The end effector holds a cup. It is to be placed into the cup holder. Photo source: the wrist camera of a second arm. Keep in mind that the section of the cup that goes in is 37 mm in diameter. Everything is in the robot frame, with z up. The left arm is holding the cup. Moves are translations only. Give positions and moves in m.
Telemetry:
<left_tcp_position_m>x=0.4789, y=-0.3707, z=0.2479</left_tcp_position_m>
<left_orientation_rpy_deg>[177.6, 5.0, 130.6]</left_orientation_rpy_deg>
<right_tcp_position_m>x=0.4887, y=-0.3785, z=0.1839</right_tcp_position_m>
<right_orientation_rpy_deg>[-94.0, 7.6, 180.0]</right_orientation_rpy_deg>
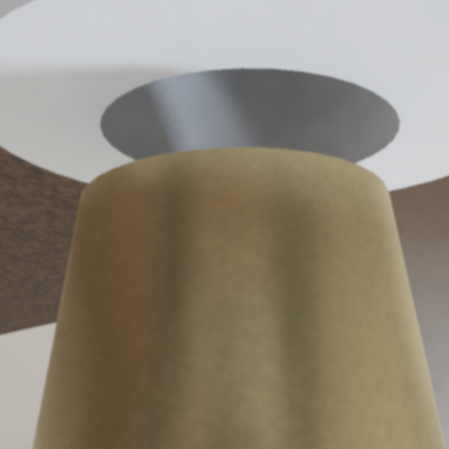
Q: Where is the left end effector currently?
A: x=0.4789, y=-0.3707, z=0.2479
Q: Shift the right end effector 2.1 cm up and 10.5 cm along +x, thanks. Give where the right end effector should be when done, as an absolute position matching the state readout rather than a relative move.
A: x=0.5937, y=-0.3785, z=0.2049
